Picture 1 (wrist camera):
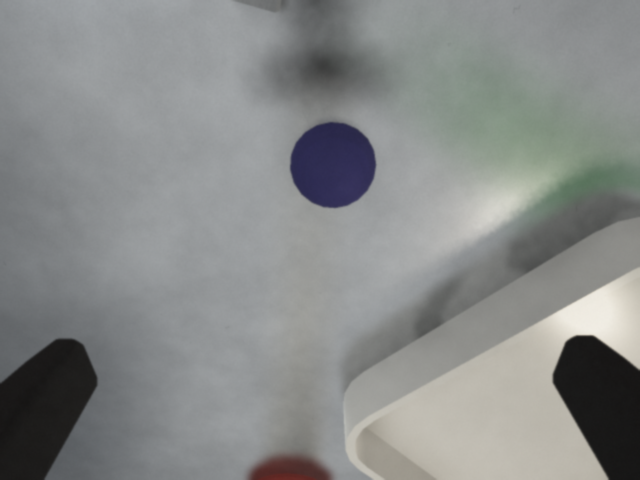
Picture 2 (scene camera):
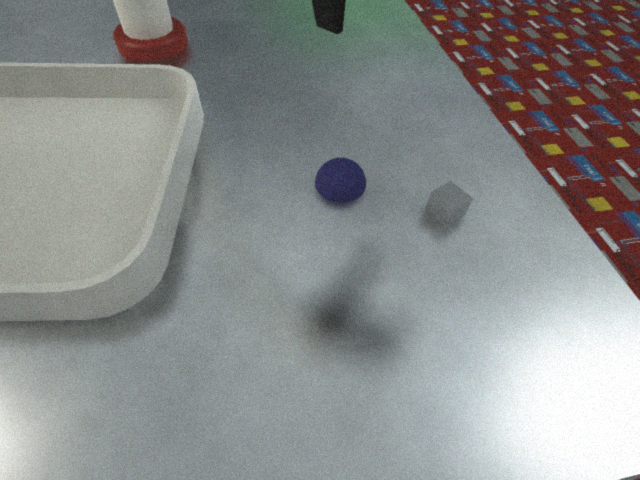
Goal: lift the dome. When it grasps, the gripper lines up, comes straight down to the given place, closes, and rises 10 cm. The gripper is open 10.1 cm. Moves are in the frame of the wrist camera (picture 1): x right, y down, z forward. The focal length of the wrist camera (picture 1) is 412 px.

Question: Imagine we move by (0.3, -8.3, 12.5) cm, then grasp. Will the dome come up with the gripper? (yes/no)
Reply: no

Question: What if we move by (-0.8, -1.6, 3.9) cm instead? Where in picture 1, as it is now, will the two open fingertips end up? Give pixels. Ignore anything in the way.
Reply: (132, 274) and (458, 271)

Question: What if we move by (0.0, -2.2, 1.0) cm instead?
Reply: (114, 259) and (533, 254)
